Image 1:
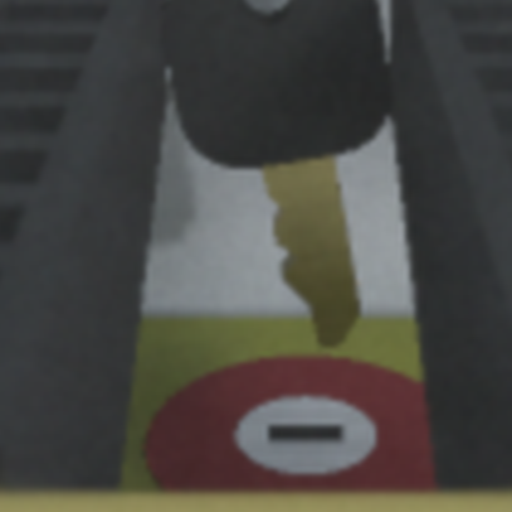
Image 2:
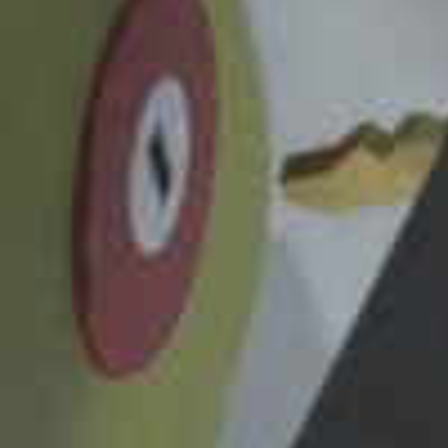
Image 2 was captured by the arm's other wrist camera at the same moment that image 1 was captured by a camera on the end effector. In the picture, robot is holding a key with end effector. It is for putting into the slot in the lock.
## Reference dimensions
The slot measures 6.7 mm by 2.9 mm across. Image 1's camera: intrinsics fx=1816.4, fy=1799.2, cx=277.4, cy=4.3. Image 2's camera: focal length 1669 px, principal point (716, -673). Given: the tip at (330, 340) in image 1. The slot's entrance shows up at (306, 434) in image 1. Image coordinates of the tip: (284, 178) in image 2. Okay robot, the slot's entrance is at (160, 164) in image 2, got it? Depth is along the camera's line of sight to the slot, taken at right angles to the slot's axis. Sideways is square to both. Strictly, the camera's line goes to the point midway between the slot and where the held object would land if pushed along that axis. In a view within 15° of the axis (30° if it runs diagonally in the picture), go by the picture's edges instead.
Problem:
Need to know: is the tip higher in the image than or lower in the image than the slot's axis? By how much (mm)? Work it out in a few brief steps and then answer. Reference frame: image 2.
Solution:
Tip at (284, 178), slot at (160, 164)
Gap along the axis ≈ 9.6 mm
Pushed straight in, it lands at (164, 182)
Its miss has a component of 18.5 px down in the image
Scale that way ≈ 14.23 px/mm
Offset = 18.5 / 14.23 = 1.3 mm
So: Lower, 1.3 mm

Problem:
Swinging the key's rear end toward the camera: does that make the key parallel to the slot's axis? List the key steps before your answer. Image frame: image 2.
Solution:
Tip at (284, 178)
10 mm back along its center line: (405, 157)
If it were straight, that would be at (409, 174)
The difference has a component of 3.1 px toward the camera
At about 2.67 px/mm, that's 3.1 / 2.67 = 1.2 mm
Its rear end leans asin(1.2 / 10) = 7° that way, so its tip points away from the camera
So: No

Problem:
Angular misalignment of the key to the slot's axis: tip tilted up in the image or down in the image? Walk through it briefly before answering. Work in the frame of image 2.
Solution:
Tip at (284, 178)
10 mm back along its center line: (405, 157)
If it were straight, that would be at (409, 174)
The difference has a component of 17.5 px up in the image
At about 14.18 px/mm, that's 17.5 / 14.18 = 1.2 mm
Its rear end leans asin(1.2 / 10) = 7° that way, so its tip points down in the image
So: Down

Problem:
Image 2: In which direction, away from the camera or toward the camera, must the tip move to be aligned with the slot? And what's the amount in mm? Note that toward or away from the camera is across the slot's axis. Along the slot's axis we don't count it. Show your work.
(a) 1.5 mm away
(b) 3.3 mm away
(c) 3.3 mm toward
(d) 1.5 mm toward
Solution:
Image 2: tip at (284, 178), slot at (160, 164)
Image 1: tip at (330, 340), slot at (306, 434)
Let g be the gap along the axis, d the offset away from image 2's camera, and s the offset downward in image 2
s ≈ 1.3 mm
In image 2 it looks 9.6 mm out along the axis: 0.94 g + 0.33 d = 9.6
In image 1 it looks 2.0 mm across the axis (right is positive): 0.75 d + 0.67 s = 2.0
Solving: g = 9.7 mm, d = 1.5 mm
So: d

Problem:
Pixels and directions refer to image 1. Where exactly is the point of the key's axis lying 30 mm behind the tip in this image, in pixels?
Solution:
(271, 23)

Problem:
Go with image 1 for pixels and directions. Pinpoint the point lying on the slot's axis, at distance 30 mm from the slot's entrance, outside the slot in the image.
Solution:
(308, 127)

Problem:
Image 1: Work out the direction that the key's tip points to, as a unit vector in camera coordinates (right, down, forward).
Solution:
[0.17, 0.94, 0.31]

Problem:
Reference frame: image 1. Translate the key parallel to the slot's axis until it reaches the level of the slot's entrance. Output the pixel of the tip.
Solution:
(329, 434)
